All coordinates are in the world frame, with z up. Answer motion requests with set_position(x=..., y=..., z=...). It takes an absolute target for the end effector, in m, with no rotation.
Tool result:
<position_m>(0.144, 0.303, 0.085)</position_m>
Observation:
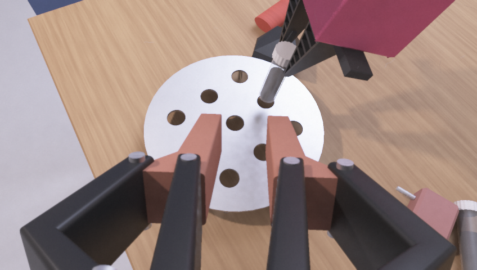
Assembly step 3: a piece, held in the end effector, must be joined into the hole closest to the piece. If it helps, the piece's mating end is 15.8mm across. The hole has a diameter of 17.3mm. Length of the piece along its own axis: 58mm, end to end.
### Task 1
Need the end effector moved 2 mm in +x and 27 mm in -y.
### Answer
set_position(x=0.146, y=0.276, z=0.085)

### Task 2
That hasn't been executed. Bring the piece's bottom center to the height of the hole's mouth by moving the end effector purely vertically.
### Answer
set_position(x=0.144, y=0.303, z=0.070)
